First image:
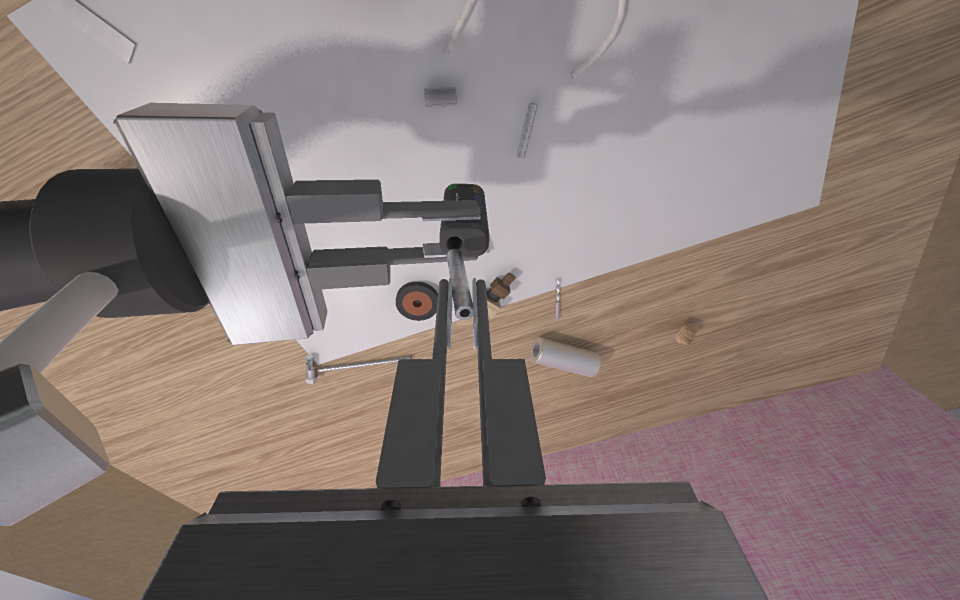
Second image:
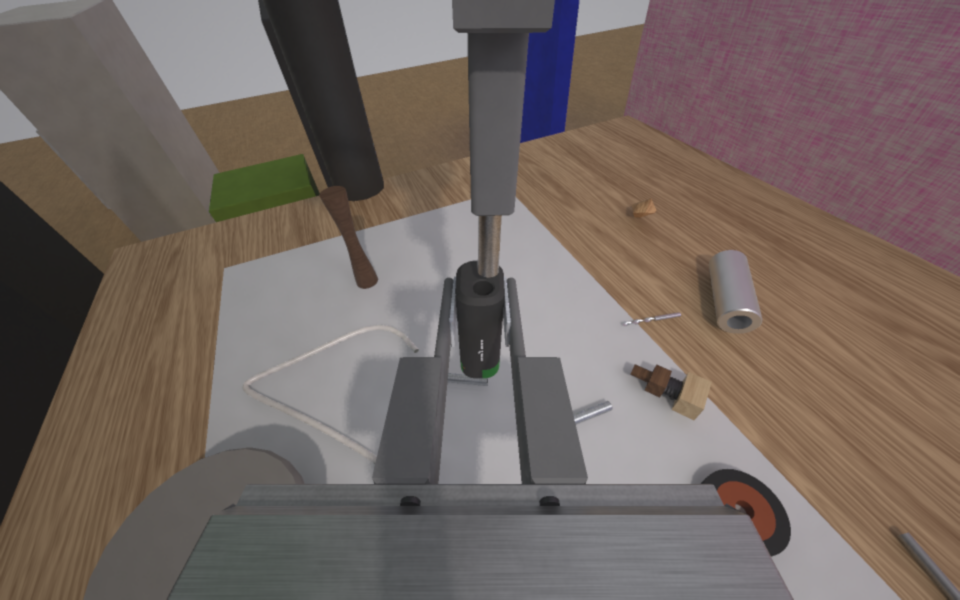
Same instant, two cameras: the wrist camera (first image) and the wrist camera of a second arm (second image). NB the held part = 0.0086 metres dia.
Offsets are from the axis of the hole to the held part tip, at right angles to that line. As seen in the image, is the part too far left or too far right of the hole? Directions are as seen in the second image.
Too far right
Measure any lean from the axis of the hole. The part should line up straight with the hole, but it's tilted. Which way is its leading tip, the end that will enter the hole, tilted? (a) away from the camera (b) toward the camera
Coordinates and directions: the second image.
b
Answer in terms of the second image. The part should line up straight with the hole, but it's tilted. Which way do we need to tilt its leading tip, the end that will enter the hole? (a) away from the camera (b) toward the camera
a
